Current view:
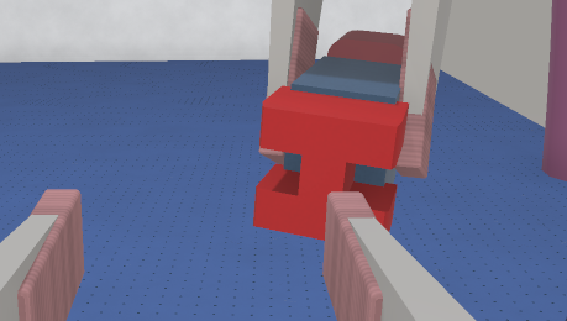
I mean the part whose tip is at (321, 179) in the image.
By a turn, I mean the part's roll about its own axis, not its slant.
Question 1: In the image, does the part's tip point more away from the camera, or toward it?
Toward

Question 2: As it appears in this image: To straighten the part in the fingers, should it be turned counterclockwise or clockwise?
Counterclockwise

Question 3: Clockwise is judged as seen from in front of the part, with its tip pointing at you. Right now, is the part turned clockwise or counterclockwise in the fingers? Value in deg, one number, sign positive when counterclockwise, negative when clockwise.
-6
